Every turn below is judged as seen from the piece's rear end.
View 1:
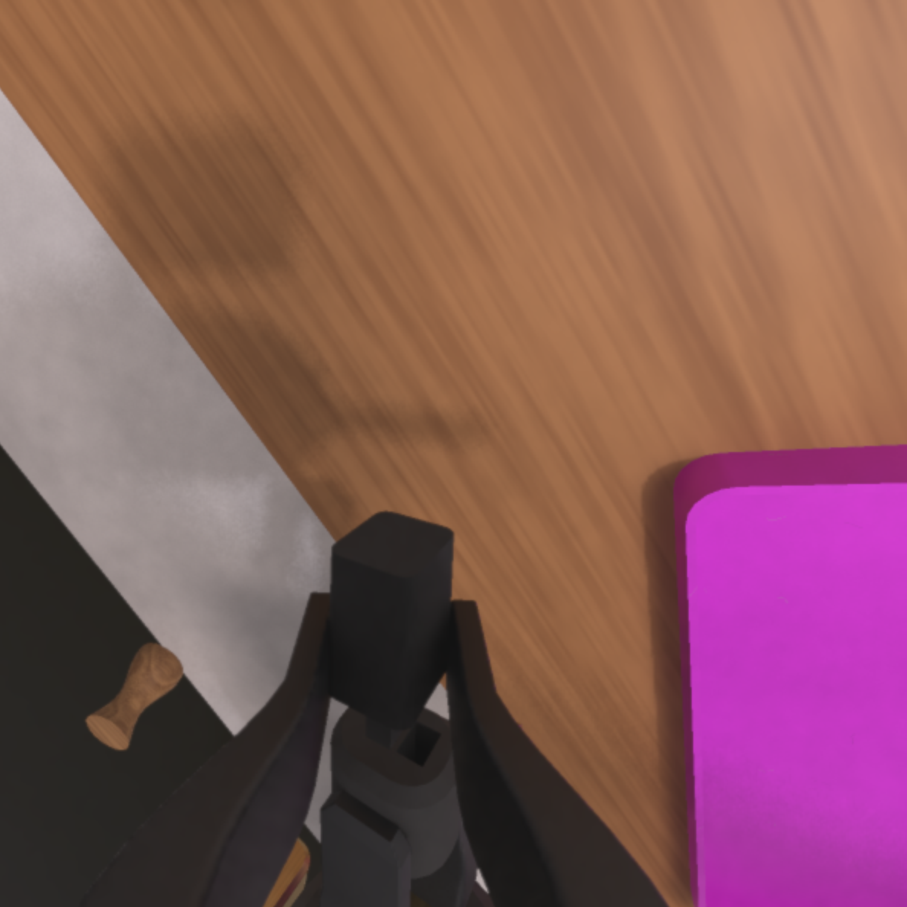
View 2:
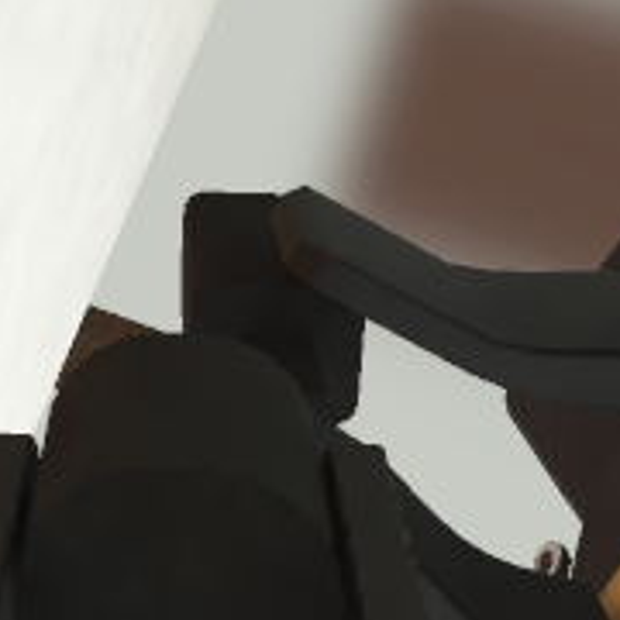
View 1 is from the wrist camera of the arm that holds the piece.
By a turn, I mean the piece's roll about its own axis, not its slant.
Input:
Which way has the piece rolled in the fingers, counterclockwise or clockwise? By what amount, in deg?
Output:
Clockwise, 28°

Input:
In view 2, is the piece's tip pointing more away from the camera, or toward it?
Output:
Toward

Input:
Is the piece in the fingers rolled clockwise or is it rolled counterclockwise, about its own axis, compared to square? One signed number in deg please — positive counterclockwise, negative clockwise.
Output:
-28
